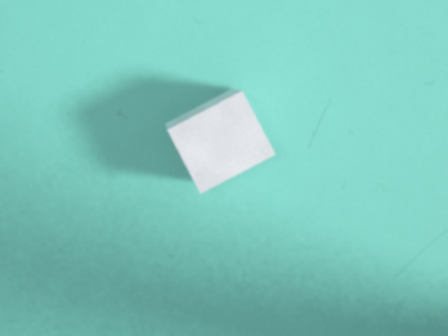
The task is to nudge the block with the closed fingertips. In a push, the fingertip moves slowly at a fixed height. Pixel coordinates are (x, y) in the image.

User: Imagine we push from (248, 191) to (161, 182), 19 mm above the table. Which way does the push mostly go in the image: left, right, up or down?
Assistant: left

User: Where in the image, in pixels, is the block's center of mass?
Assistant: (217, 138)

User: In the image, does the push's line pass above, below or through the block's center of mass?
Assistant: Below it

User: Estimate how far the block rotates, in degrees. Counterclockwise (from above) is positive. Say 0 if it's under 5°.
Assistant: -24
